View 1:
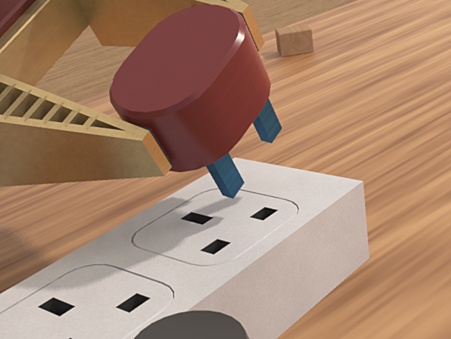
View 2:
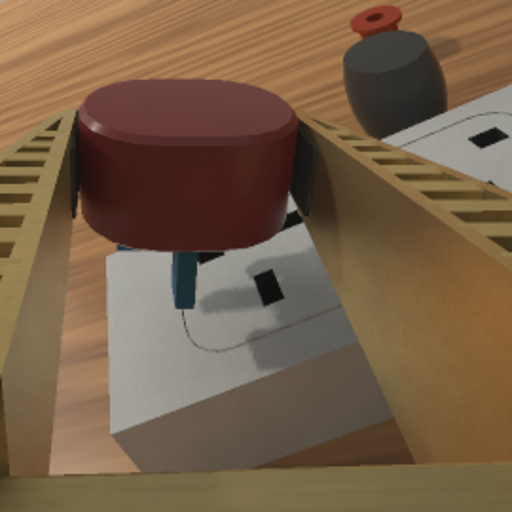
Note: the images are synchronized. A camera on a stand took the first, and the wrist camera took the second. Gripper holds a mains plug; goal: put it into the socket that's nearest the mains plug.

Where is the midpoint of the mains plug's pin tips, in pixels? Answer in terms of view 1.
(229, 155)
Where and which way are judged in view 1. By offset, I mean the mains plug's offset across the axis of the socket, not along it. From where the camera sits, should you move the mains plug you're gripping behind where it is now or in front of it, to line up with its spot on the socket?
In front
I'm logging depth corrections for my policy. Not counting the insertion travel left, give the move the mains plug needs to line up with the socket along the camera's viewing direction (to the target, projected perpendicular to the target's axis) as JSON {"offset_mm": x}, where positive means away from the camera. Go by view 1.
{"offset_mm": -17.0}
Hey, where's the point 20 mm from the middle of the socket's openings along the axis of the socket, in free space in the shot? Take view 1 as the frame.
(205, 160)
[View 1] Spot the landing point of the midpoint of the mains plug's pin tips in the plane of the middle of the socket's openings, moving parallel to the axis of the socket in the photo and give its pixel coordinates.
(235, 195)
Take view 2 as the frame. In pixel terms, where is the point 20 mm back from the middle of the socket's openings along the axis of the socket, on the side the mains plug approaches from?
(229, 205)
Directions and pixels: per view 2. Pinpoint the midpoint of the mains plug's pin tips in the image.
(178, 273)
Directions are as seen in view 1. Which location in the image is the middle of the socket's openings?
(215, 223)
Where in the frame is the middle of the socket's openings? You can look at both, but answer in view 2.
(258, 263)
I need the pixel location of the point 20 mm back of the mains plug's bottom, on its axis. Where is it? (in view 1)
(204, 110)
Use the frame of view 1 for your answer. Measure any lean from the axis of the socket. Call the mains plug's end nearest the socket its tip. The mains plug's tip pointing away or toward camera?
away
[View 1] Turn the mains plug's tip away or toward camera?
toward
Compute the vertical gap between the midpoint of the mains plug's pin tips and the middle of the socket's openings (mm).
13.7
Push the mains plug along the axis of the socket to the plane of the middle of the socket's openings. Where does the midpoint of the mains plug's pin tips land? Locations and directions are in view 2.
(200, 311)
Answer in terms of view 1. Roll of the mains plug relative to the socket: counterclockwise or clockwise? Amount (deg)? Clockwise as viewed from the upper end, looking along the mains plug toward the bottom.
0.6 deg clockwise
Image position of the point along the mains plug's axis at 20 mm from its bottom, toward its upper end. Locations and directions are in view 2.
(182, 197)
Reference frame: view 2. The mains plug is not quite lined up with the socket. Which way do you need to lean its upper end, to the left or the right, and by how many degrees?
To the left, 27.2°
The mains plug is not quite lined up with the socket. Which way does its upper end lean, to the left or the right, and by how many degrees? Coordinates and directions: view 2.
To the right, 27.2°
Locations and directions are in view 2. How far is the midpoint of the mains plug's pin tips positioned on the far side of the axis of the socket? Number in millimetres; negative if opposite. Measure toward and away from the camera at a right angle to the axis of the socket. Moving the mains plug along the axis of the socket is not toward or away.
-3.9
